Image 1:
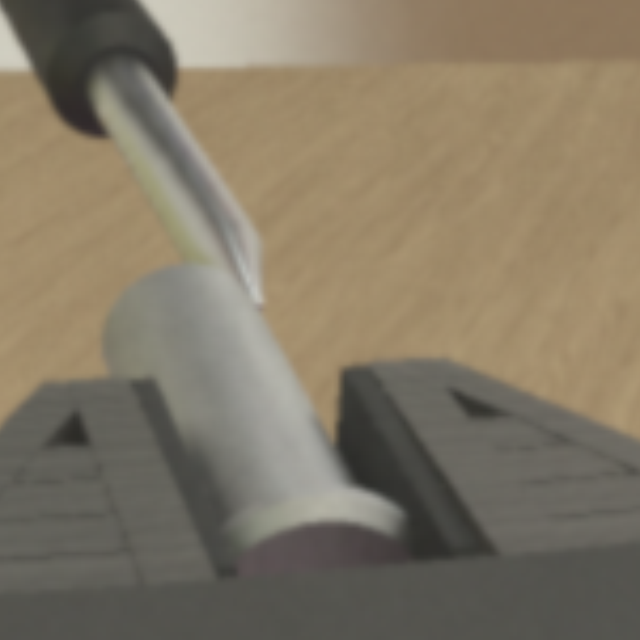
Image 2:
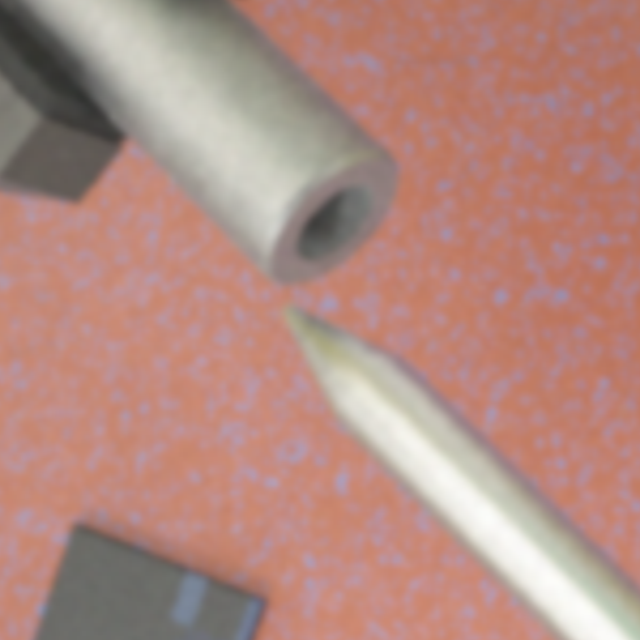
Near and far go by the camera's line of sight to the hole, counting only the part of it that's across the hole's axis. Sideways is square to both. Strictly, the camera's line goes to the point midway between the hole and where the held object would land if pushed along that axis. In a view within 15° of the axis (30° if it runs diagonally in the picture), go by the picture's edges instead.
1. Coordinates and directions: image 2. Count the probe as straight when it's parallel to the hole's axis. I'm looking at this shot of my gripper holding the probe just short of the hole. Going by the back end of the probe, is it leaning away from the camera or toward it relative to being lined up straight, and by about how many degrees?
Toward the camera, 2°

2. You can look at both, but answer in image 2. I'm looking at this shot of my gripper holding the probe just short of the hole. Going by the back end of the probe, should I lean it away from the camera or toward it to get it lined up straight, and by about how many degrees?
Away from the camera, 2°

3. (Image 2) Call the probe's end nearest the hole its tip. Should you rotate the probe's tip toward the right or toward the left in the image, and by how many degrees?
Toward the right, 2°

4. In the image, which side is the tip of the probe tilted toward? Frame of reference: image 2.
Left

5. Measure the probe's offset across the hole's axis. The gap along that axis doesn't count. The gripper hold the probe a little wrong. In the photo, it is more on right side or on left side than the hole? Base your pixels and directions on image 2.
Left side

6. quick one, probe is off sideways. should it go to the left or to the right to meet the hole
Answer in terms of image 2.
to the right

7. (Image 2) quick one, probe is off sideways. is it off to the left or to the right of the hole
to the left
